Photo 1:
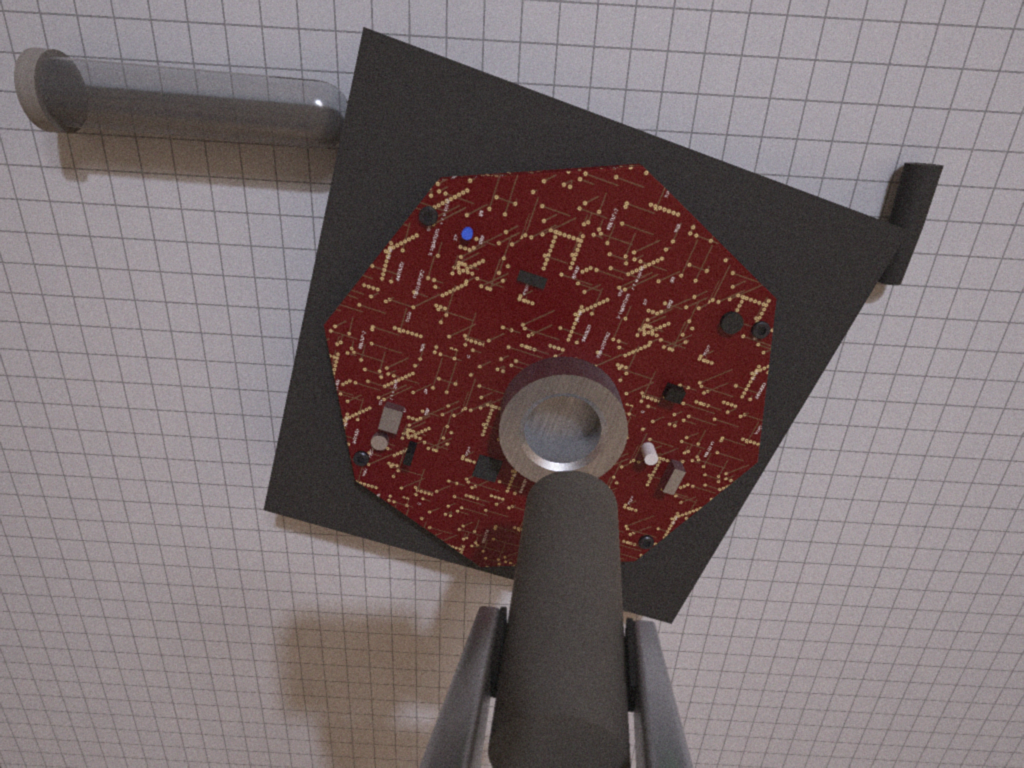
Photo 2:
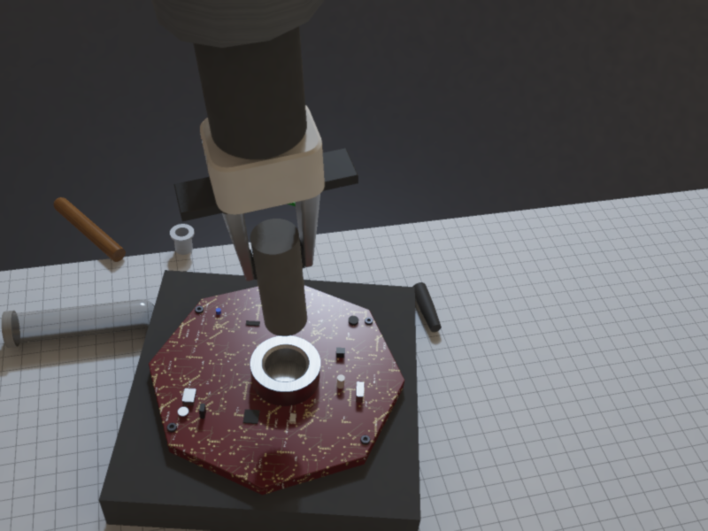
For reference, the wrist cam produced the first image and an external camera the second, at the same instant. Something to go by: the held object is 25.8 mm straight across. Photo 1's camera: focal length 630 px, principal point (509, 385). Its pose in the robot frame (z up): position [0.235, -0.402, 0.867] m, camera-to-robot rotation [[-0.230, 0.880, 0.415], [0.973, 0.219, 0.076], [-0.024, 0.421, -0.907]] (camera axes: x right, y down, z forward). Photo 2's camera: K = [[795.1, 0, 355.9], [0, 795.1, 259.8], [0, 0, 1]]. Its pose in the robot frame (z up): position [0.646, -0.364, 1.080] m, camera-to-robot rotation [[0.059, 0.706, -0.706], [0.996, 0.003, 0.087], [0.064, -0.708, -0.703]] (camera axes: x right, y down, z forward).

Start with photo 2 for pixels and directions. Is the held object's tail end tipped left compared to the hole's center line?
Yes
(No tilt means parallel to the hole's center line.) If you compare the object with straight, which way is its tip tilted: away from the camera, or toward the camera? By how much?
Away from the camera, 4 degrees
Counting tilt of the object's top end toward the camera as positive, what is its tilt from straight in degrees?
4°
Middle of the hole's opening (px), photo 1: (563, 433)
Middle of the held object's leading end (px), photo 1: (571, 508)
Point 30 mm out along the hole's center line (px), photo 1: (568, 482)
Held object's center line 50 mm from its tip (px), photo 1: (563, 657)
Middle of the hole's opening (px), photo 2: (285, 362)
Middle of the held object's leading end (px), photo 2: (285, 319)
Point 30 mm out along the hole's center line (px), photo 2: (285, 332)
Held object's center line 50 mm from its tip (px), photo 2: (278, 263)
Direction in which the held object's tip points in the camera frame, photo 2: [0.02, 0.66, 0.75]
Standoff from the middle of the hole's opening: 42.4 mm
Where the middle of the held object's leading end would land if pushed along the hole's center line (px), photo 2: (285, 363)
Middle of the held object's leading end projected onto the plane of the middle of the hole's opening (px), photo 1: (563, 434)
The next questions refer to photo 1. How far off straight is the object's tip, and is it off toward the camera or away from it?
2°, toward the camera
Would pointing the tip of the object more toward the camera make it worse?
Yes
